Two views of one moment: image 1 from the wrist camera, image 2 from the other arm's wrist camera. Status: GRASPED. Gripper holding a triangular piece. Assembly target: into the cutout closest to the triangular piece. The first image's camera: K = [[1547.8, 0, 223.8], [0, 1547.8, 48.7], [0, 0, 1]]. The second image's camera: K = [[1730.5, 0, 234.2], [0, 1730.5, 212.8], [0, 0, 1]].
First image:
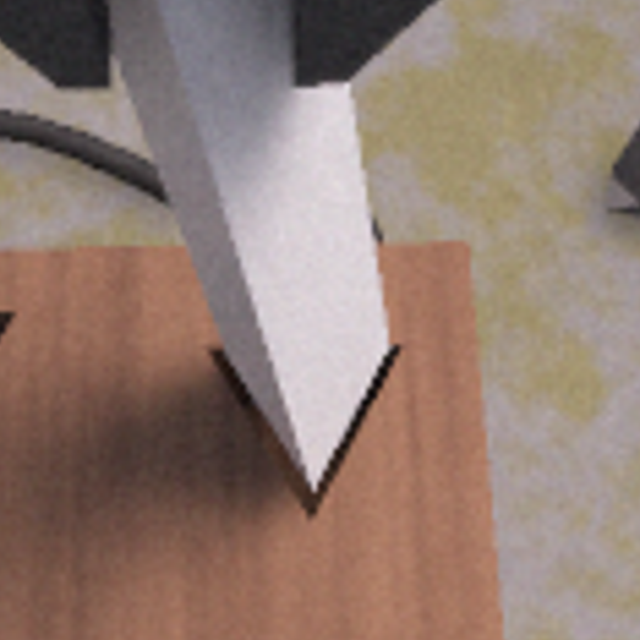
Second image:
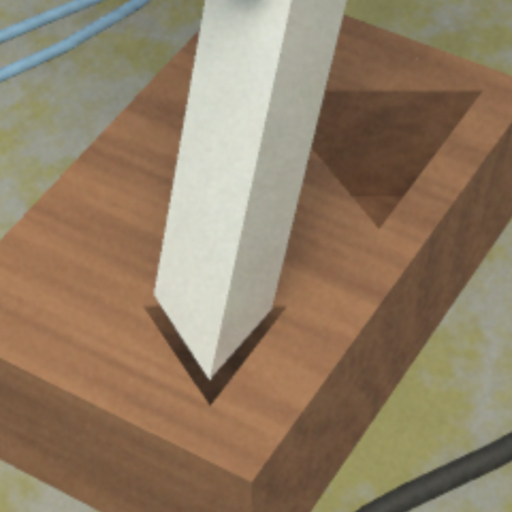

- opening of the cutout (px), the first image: (306, 402)
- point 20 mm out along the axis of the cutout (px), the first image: (312, 363)

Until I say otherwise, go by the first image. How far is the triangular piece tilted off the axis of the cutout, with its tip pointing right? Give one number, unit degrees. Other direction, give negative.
8

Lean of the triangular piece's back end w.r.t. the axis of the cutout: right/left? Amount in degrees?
left, 8°
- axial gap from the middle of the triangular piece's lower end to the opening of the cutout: 4 mm
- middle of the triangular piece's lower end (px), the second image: (211, 327)
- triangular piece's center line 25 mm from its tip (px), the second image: (231, 233)
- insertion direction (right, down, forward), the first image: [0.01, 0.46, 0.89]

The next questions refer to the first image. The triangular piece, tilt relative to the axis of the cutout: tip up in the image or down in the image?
down
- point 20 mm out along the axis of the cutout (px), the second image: (209, 269)
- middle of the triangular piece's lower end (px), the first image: (309, 396)
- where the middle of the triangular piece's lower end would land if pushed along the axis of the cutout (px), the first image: (308, 403)
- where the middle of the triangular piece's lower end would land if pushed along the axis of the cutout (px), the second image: (212, 339)
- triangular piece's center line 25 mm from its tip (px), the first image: (288, 321)
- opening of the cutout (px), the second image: (213, 338)
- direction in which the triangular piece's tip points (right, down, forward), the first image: [0.15, 0.56, 0.82]

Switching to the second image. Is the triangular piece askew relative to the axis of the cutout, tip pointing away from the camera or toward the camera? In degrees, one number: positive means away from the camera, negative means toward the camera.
-3

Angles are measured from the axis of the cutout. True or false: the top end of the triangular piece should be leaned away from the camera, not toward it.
False
